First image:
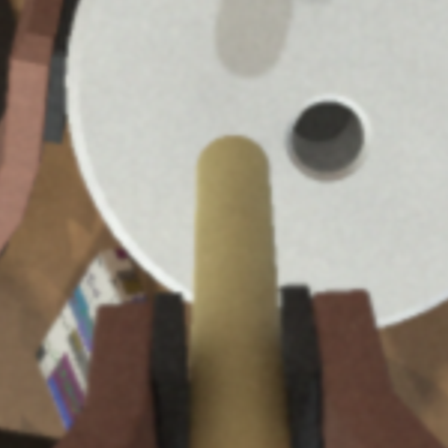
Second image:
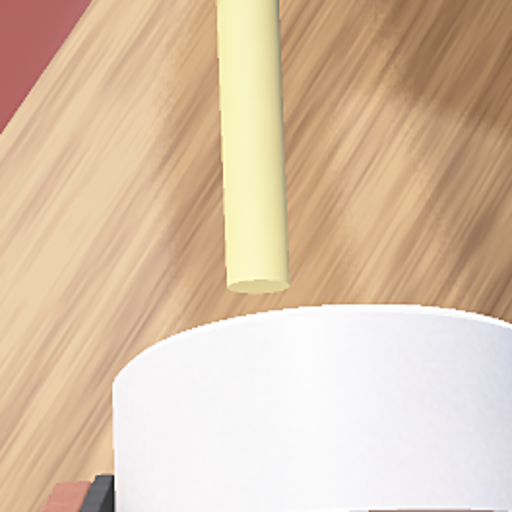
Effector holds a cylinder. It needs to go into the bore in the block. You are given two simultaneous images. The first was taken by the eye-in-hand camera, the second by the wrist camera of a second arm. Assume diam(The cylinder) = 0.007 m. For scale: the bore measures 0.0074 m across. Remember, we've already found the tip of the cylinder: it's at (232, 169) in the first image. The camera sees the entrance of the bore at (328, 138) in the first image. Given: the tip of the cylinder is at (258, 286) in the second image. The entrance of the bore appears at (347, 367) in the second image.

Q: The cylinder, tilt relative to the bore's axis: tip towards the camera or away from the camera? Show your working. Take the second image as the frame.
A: Tip at (258, 286)
20 mm back along its center line: (251, 109)
If it were straight, that would be at (250, 122)
The difference has a component of 14.8 px towards the camera
At about 4.73 px/mm, that's 14.8 / 4.73 = 3.1 mm
Its tail end leans asin(3.1 / 20) = 9° that way, so its tip points away from the camera
Answer: Away

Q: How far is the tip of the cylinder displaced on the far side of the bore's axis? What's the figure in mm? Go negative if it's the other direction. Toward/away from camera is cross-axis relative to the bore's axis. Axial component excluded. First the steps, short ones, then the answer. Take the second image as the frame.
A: The second image: tip at (258, 286), bore at (347, 367)
The first image: tip at (232, 169), bore at (328, 138)
Let g be the gap along the axis, d the offset away from the second image's camera, and s the offset to the right in the second image
s ≈ -9.5 mm
In the second image it looks 9.6 mm out along the axis: 0.96 g - 0.3 d - 0.01 s = 9.6
In the first image it looks -0.2 mm out along the axis: 0.23 g - 0.86 d + 0.47 s = -0.2
Solving: g = 9.1 mm, d = -2.5 mm
Answer: -2.5

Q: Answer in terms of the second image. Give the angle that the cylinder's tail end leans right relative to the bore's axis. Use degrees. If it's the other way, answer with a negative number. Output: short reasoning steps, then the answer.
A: Tip at (258, 286)
20 mm back along its center line: (251, 109)
If it were straight, that would be at (250, 122)
The difference has a component of 2.9 px right
At about 8.8 px/mm, that's 2.9 / 8.8 = 0.3 mm
Its tail end leans asin(0.3 / 20) = 1° that way, so its tip points left
Answer: 1
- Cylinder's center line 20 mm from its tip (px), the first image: (235, 262)
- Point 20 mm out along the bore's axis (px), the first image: (344, 188)
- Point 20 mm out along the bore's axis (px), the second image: (336, 202)
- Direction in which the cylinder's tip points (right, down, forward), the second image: [0.04, 1.00, -0.01]
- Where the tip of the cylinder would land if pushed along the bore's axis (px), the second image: (262, 365)
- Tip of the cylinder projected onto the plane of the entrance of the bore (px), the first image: (231, 148)

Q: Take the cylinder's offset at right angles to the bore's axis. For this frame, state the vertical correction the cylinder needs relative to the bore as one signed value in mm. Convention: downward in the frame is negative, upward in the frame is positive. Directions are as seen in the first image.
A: +0.9 mm
